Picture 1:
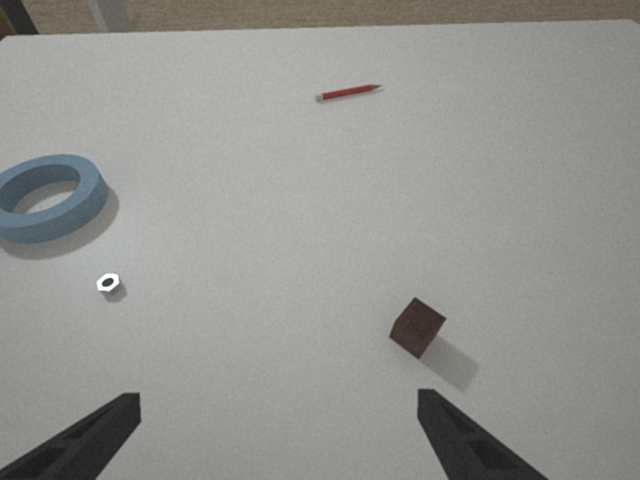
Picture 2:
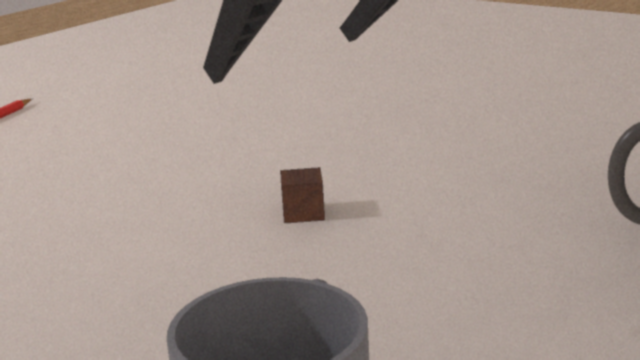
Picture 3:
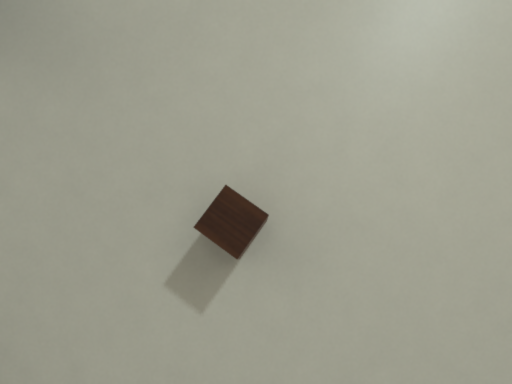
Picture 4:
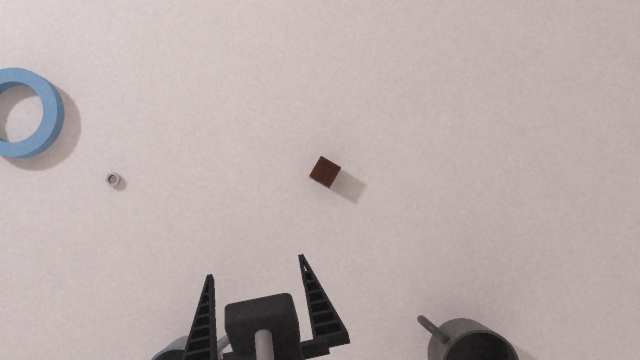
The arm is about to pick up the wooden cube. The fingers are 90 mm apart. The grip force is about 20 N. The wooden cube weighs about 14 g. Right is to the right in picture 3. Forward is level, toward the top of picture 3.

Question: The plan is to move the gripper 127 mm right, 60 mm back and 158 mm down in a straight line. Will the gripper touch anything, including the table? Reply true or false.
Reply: true
